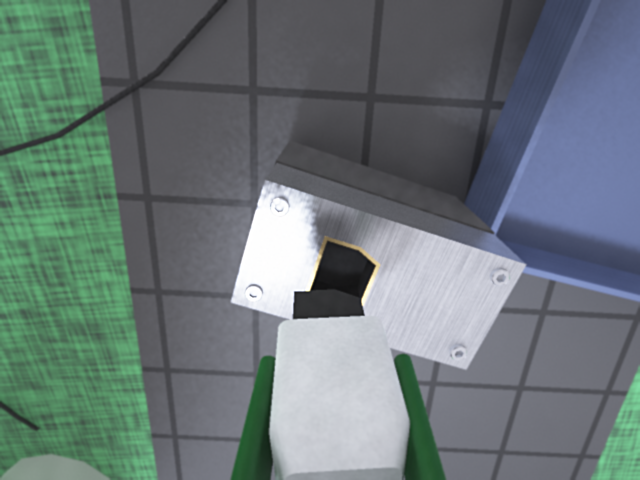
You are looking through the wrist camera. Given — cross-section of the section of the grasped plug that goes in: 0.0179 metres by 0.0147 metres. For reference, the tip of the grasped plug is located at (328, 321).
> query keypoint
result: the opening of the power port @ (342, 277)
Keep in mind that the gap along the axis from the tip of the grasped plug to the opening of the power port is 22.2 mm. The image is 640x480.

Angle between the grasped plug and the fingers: 7°
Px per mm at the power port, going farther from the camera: 3.2
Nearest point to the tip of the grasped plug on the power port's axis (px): (345, 321)
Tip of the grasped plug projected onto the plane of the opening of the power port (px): (328, 277)
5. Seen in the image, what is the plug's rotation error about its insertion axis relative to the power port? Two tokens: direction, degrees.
anticlockwise 20
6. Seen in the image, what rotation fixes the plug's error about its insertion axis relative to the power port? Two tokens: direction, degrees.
clockwise 20
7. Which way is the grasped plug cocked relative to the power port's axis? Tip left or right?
Left
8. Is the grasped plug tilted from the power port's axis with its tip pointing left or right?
Left
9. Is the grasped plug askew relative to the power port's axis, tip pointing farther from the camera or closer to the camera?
Closer
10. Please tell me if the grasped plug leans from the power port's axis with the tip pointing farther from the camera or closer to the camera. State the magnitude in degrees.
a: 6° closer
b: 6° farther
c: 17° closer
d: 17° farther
a
